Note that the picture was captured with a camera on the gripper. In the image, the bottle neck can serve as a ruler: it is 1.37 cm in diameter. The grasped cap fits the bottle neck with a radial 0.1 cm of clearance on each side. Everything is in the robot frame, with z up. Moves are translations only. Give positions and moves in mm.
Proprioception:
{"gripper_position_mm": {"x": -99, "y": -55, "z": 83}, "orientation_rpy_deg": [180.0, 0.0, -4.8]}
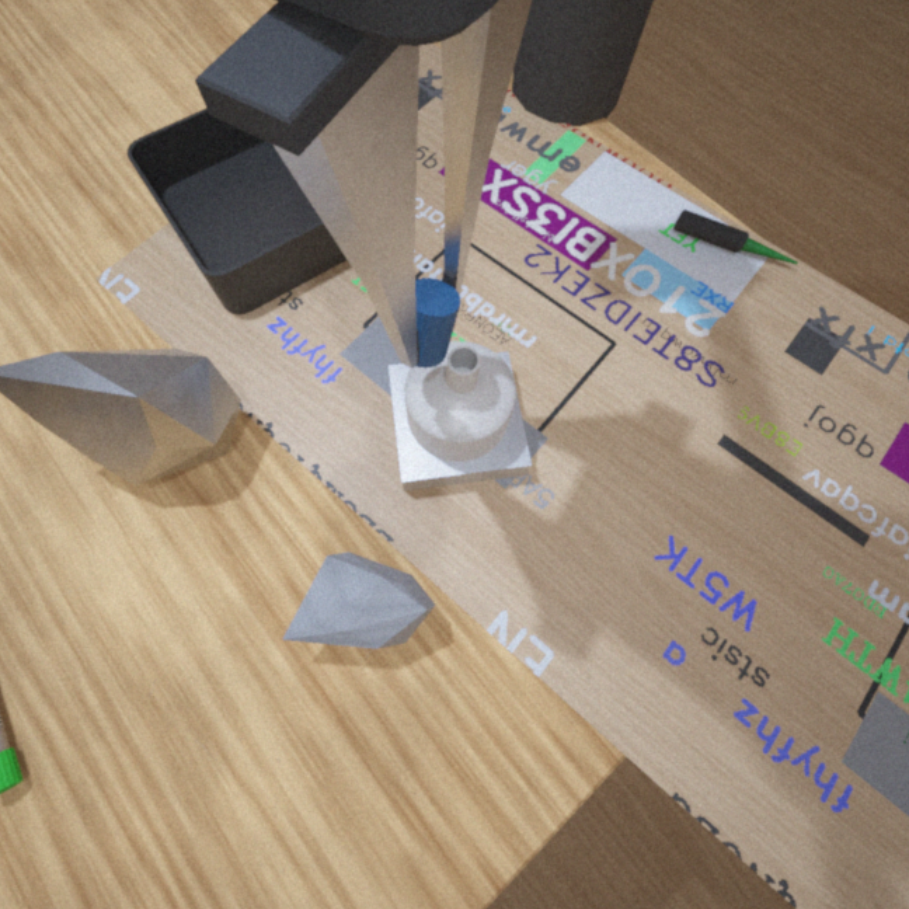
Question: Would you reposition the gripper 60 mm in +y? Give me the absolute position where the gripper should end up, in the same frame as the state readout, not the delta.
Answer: {"x": -99, "y": 5, "z": 83}
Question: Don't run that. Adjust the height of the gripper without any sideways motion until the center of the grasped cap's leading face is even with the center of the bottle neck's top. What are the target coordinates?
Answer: {"x": -99, "y": -55, "z": 80}
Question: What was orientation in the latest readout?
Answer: [180.0, 0.0, -4.8]
